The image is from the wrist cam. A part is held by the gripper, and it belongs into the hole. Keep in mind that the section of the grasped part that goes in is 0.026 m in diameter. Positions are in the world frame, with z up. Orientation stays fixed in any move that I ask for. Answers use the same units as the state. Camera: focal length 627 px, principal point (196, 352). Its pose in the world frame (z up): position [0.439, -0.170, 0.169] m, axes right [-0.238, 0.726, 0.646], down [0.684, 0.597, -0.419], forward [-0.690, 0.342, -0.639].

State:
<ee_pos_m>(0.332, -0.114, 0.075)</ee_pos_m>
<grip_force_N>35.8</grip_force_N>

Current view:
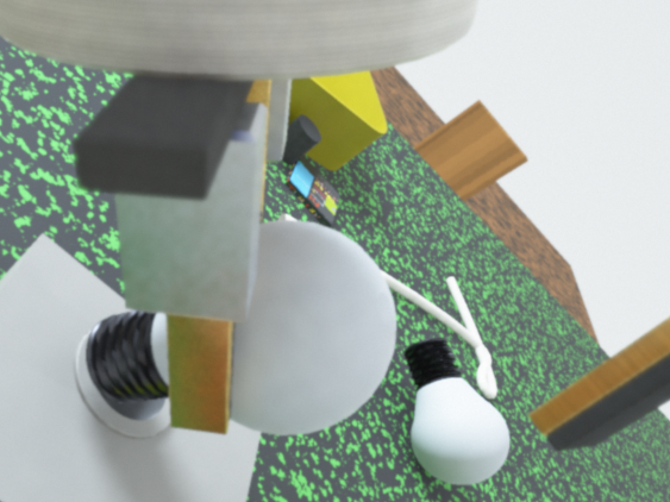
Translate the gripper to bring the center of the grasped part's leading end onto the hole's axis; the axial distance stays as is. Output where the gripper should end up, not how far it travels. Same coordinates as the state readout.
(0.328, -0.105, 0.075)
